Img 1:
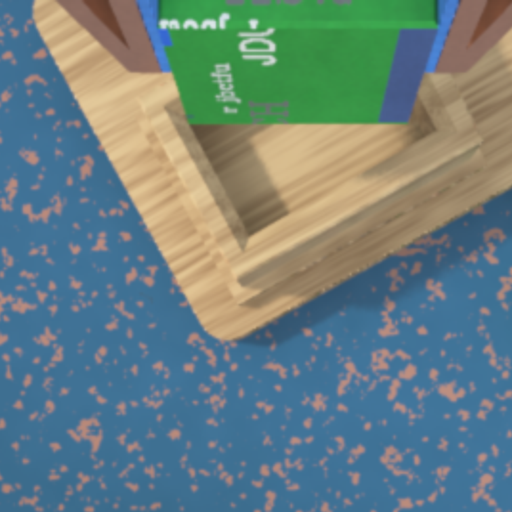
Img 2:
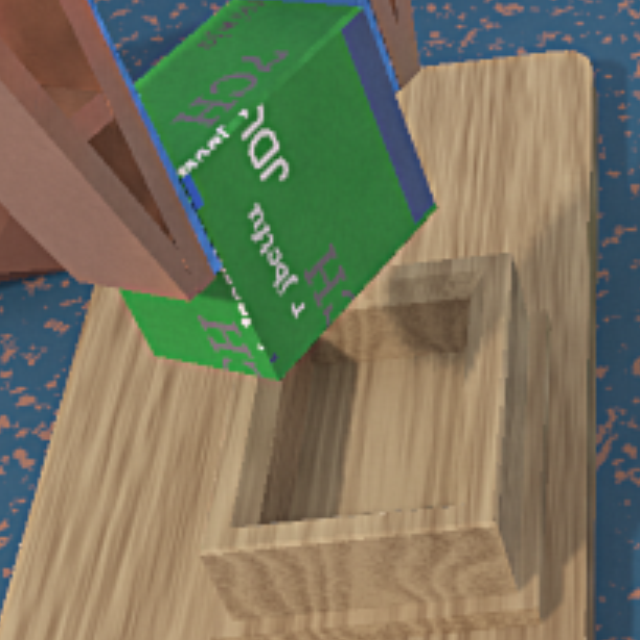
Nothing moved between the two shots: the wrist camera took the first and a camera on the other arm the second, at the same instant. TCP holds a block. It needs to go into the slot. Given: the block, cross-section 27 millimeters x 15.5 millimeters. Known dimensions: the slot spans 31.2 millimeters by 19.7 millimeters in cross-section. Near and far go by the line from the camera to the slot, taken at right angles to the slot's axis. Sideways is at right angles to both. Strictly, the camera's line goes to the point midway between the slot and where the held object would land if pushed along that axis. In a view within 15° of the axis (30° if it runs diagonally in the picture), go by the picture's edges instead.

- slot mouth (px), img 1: [309, 118]
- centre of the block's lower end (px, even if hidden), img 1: [298, 63]
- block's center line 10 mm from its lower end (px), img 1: [298, 18]
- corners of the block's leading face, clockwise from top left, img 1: [192, 4], [403, 4], [403, 122], [192, 122]
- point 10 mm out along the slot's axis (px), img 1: [309, 94]
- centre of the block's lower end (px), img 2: [300, 284]
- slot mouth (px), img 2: [364, 391]
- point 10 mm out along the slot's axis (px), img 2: [339, 318]
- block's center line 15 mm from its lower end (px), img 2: [241, 151]
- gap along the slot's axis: 15.0 mm
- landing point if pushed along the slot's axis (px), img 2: [341, 395]
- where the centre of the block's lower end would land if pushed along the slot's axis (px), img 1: [300, 103]

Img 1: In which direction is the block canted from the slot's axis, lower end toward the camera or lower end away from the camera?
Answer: toward

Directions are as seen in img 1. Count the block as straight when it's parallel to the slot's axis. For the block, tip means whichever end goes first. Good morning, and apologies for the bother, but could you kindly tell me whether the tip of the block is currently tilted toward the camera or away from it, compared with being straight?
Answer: Toward

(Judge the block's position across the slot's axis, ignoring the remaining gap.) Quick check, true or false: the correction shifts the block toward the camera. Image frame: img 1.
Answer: True

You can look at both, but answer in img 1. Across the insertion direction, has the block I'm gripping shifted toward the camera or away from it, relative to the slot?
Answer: It has shifted away from the camera.

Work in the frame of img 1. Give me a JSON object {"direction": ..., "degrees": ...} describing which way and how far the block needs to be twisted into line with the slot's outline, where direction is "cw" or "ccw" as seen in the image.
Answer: {"direction": "ccw", "degrees": 29}

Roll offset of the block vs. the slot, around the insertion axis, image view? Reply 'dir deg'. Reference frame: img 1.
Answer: cw 29

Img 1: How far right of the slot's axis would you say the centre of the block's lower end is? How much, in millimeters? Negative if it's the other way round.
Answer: -1.3

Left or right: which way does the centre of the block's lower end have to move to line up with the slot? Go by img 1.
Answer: right
